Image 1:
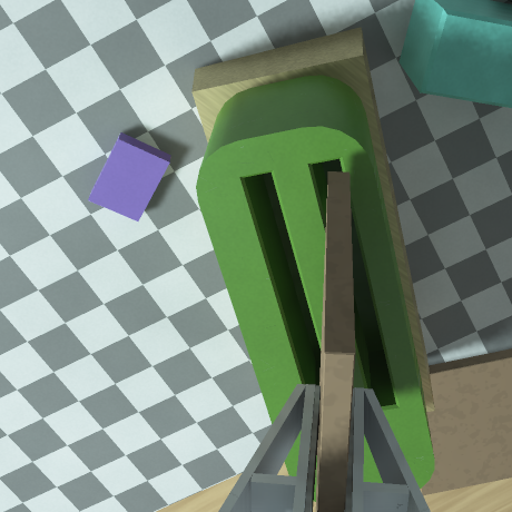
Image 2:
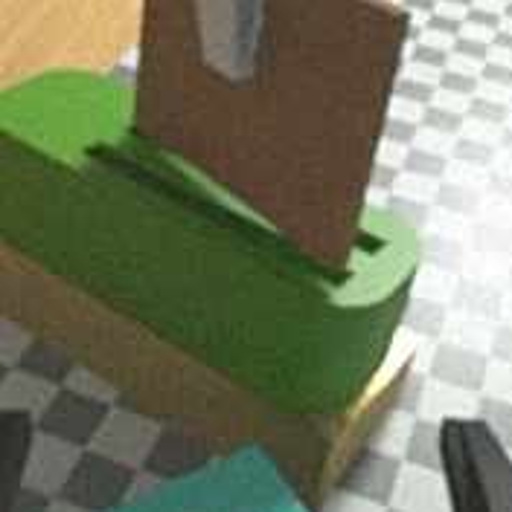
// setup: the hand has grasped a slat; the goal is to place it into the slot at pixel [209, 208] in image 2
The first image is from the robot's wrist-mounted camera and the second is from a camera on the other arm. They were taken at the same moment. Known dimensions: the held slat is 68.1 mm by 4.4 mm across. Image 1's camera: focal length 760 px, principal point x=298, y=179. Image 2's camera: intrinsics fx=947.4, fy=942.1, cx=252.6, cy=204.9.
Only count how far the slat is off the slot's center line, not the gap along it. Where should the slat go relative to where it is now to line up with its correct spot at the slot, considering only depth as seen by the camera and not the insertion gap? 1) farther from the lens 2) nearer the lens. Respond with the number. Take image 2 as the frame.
2
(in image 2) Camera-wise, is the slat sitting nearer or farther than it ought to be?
farther
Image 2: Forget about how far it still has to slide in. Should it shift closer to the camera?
Yes
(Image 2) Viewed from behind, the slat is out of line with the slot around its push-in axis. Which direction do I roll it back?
Counterclockwise
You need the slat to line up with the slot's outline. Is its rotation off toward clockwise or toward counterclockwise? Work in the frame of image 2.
It's off toward clockwise.
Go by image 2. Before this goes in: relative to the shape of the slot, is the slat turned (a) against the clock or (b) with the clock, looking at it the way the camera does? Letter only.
b
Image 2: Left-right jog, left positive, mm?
4.0 mm
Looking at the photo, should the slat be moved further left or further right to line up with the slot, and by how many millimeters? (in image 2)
Further left, 4.0 mm
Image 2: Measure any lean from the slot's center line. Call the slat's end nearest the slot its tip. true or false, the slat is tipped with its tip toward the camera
true
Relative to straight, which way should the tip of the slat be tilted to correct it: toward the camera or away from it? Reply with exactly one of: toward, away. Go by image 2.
away
